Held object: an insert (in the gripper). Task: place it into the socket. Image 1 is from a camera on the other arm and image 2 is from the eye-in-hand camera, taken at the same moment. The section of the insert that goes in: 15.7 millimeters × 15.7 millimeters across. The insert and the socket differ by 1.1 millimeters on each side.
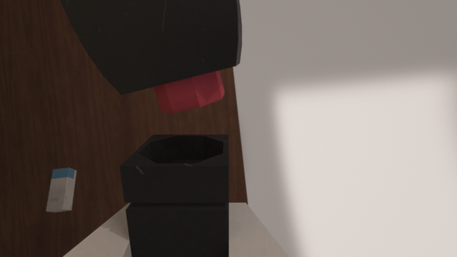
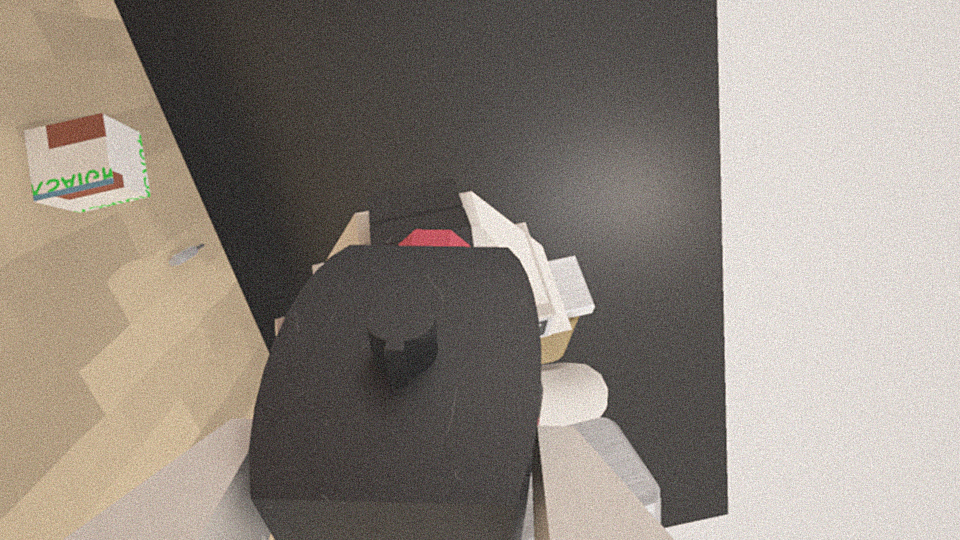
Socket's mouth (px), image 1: (184, 147)
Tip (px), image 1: (194, 103)
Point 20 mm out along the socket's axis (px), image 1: (179, 56)
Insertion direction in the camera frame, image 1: [0.00, 0.96, 0.26]
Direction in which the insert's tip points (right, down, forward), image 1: [0.24, 0.93, 0.27]
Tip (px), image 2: (435, 262)
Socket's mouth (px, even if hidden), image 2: (429, 275)
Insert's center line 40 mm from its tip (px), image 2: (405, 459)
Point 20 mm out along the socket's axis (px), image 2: (444, 341)
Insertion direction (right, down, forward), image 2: [-0.21, -0.58, 0.79]
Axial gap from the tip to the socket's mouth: 8.6 mm
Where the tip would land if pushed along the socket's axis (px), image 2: (429, 238)
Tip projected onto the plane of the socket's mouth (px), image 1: (195, 135)
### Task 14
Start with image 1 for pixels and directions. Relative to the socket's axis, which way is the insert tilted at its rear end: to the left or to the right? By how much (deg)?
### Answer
Left, 13.7°
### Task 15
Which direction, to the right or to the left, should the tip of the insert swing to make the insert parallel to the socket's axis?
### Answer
Left
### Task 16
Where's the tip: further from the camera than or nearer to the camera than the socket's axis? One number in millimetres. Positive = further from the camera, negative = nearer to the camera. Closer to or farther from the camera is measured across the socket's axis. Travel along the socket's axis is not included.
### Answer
8.9
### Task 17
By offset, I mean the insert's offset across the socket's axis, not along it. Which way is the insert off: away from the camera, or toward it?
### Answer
away
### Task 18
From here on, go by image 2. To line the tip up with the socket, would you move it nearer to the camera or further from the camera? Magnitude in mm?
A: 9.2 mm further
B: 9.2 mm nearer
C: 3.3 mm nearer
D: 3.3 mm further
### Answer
A
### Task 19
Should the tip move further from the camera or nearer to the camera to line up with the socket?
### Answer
Further
